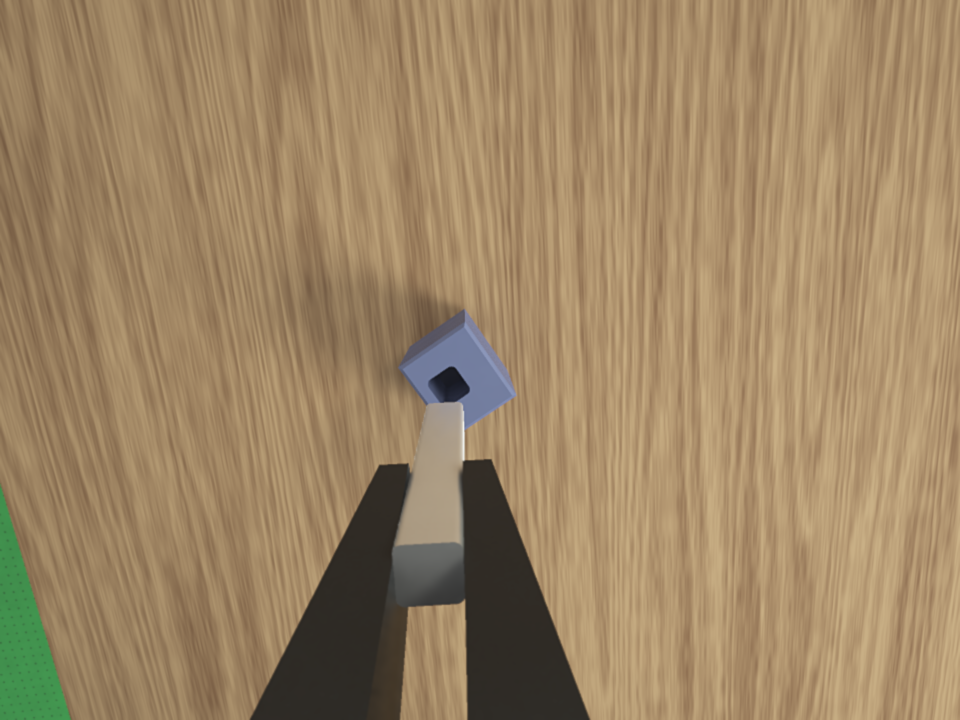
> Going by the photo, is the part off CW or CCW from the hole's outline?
It's off 32° CW.
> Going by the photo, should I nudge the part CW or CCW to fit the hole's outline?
Nudge it 32° CCW.
